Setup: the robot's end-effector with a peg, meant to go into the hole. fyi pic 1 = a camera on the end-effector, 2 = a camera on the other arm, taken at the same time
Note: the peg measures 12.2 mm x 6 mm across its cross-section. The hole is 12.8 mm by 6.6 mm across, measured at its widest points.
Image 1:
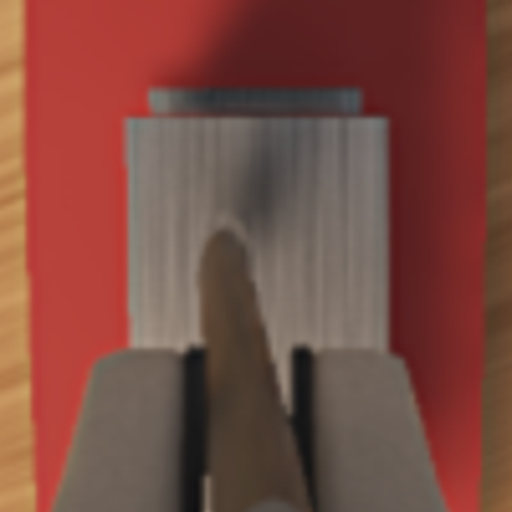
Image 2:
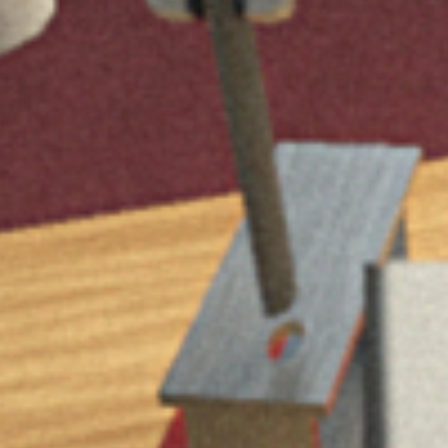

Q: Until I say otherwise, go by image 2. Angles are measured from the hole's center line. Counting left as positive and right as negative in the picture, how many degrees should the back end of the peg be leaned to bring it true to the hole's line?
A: -3°
